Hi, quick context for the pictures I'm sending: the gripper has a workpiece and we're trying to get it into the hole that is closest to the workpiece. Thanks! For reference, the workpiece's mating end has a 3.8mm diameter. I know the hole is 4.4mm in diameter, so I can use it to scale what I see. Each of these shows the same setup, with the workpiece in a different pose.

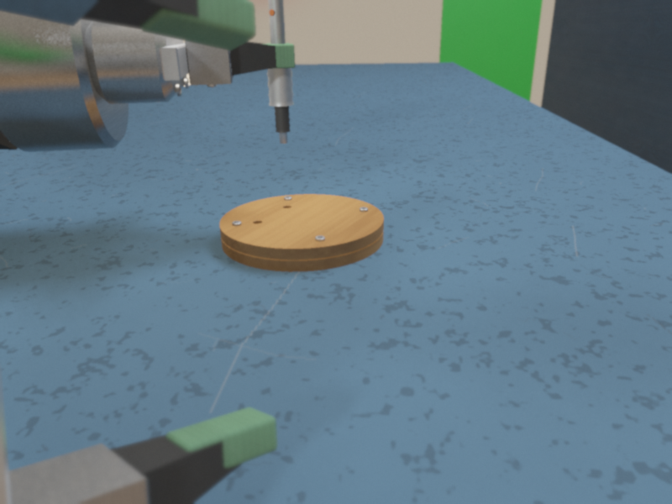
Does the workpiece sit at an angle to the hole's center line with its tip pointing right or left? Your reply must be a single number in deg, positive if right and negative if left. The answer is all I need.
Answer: 0

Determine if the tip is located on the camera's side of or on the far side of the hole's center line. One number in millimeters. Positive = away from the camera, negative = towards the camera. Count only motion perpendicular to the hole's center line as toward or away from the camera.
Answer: 0

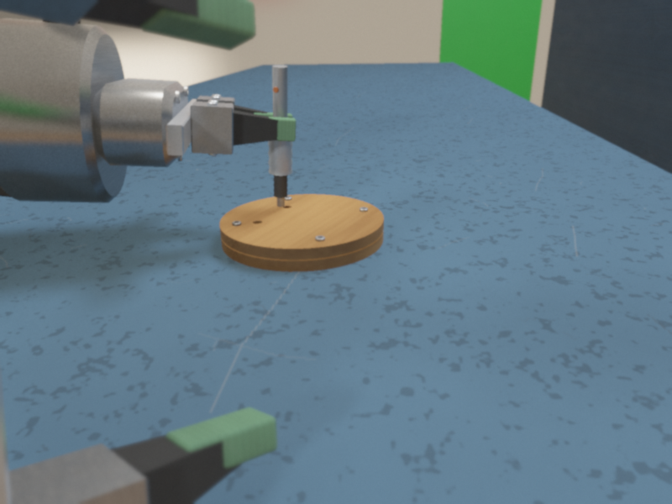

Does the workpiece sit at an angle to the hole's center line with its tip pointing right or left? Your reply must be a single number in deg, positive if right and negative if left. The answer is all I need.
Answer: -3

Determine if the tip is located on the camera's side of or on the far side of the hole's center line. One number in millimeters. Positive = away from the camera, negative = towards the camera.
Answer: -2

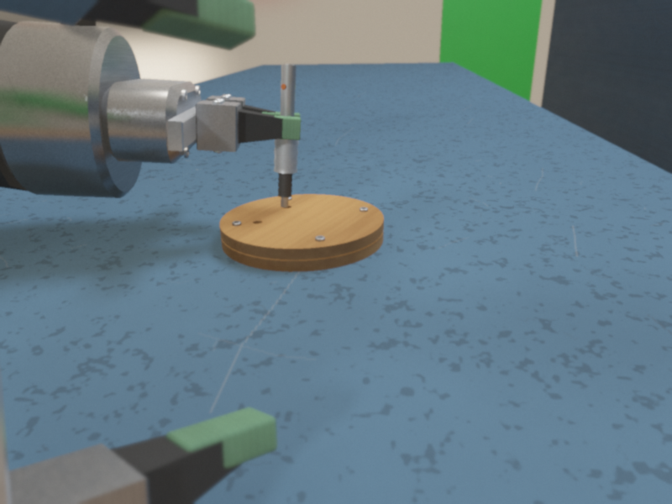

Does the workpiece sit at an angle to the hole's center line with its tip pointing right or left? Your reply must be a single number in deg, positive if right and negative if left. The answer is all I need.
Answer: -5

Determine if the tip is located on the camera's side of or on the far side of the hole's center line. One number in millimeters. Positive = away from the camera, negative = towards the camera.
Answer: -4

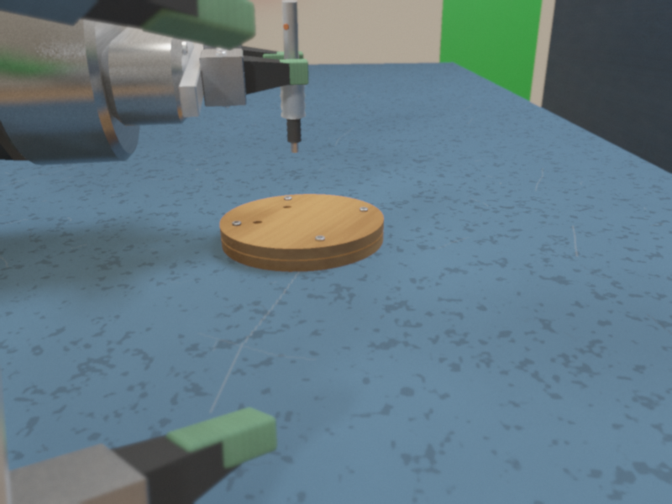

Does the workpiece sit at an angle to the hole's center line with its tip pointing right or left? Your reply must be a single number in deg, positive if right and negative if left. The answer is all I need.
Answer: -1

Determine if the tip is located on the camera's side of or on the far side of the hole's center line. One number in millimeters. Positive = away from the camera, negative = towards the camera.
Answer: 2

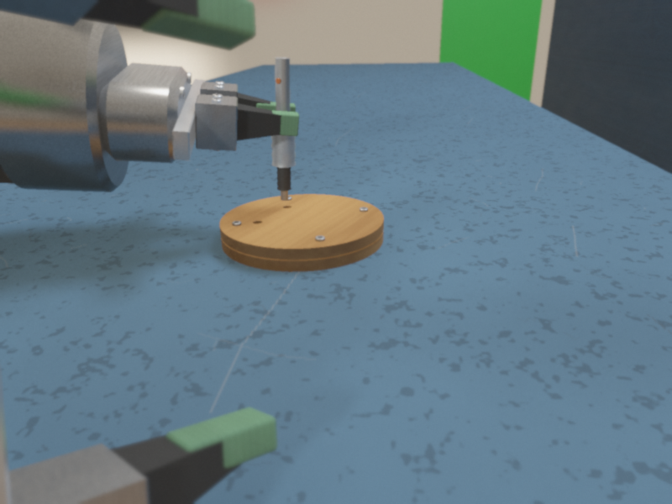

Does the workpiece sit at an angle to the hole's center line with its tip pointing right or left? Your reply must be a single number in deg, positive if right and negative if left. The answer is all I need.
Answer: -2

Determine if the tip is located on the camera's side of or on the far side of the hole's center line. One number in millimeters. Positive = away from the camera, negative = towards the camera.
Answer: -1

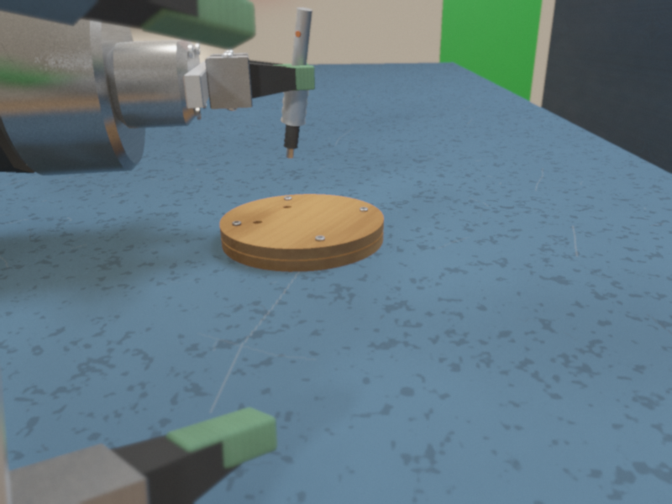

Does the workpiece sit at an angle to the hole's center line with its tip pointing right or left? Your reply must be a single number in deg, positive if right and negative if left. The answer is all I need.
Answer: -8

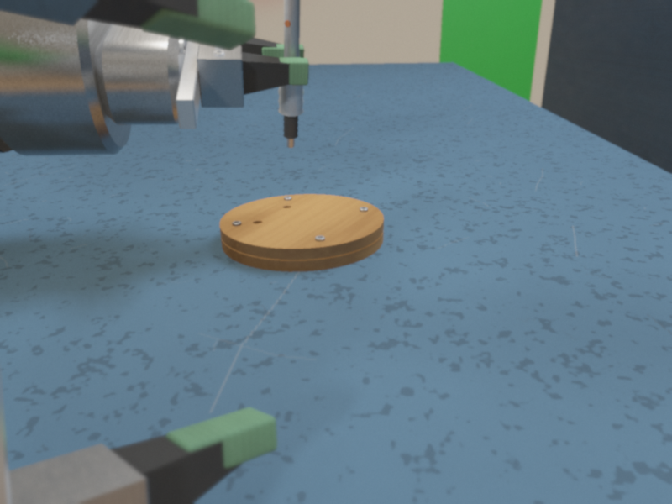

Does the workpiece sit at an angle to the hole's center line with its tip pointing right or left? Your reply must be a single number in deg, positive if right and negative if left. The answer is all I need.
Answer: -3

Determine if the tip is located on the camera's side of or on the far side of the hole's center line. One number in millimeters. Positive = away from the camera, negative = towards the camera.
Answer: 0
